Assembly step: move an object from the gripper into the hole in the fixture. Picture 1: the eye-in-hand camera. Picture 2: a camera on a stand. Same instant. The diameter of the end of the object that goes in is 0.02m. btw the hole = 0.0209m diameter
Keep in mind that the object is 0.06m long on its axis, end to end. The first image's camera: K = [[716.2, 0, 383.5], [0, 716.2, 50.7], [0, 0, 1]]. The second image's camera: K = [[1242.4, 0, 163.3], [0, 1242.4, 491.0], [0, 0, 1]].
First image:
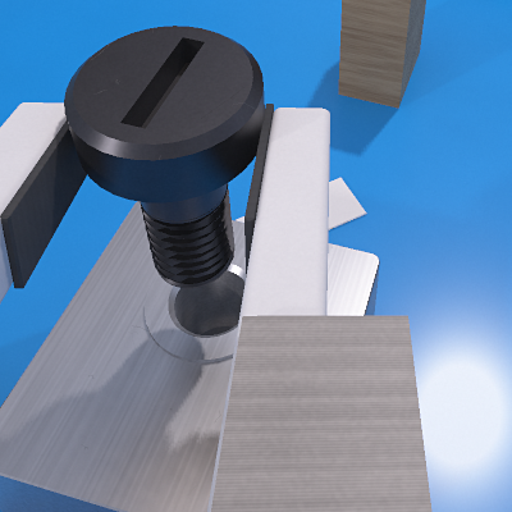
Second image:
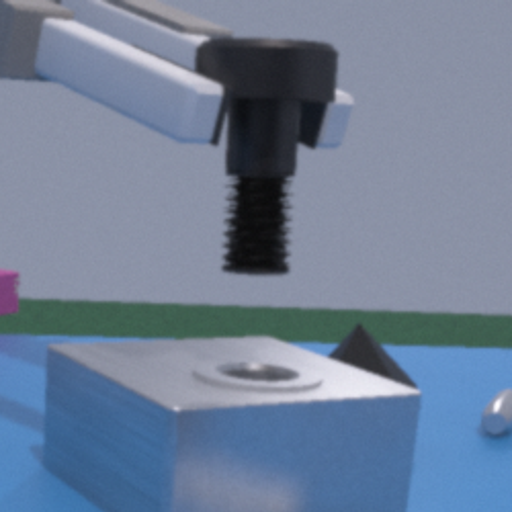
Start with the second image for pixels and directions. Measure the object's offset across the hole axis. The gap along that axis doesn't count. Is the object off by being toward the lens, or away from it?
Away from the lens, 5 mm.

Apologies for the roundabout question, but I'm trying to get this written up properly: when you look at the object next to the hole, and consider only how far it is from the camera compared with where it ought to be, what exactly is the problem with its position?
It's too far from the camera

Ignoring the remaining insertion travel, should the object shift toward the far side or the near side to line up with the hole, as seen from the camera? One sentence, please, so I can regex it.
It should shift toward the near side.

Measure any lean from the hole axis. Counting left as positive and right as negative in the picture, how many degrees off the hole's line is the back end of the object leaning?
2°

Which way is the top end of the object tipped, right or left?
It's tipped left.

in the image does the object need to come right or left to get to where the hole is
right
